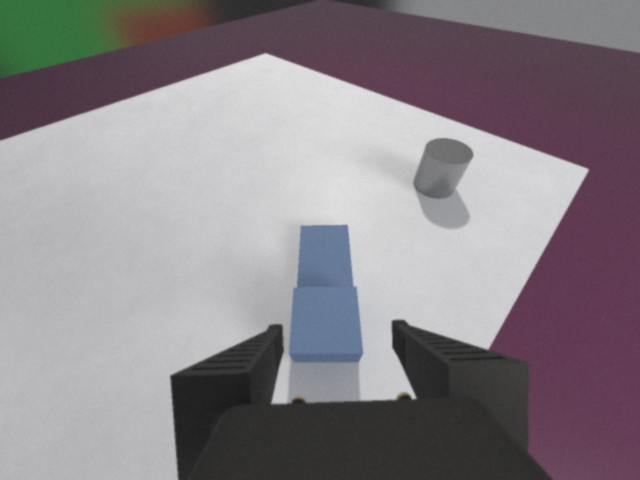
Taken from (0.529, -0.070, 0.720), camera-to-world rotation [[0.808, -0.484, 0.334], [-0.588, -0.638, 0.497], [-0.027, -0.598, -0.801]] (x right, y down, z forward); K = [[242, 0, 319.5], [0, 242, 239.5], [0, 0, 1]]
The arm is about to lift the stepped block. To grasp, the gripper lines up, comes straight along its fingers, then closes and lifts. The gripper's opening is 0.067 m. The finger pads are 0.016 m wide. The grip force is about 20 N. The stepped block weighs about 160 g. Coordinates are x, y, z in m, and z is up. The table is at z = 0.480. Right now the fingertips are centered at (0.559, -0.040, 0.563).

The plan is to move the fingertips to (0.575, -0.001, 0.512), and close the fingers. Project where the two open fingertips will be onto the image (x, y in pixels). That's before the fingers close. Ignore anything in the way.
(285, 305) and (360, 302)

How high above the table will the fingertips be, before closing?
0.032 m

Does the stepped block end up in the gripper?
Yes.

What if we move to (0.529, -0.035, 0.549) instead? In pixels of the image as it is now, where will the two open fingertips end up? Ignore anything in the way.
(242, 366) and (347, 363)

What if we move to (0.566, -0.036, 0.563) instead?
(290, 325) and (395, 321)

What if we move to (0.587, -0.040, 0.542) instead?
(320, 322) and (412, 319)

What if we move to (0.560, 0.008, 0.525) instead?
(262, 302) and (341, 299)

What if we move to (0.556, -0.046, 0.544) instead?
(288, 355) and (388, 351)

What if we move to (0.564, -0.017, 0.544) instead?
(277, 314) and (367, 311)

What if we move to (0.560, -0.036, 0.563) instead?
(282, 331) and (388, 327)
